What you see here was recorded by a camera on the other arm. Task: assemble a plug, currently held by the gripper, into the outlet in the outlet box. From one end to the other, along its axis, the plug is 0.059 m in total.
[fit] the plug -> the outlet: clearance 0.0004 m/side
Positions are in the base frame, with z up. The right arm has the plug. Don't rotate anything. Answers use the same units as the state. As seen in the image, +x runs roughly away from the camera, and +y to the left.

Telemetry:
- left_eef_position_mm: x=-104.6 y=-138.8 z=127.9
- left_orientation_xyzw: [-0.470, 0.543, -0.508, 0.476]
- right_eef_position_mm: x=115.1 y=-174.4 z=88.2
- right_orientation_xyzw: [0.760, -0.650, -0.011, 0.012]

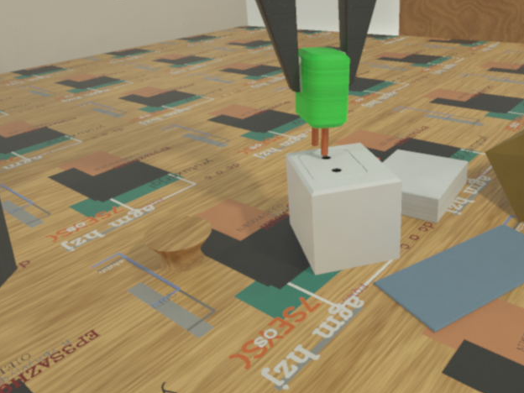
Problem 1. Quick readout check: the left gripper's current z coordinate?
127.9 mm
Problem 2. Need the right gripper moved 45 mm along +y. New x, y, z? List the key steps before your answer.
Now at x=115.1 y=-174.4 z=88.2
Move by x=0.0 y=45.0 z=0.0
x: 115.1 + 0.0 = 115.1
y: -174.4 + 45.0 = -129.4
z: 88.2 + 0.0 = 88.2
Answer: x=115.1 y=-129.4 z=88.2
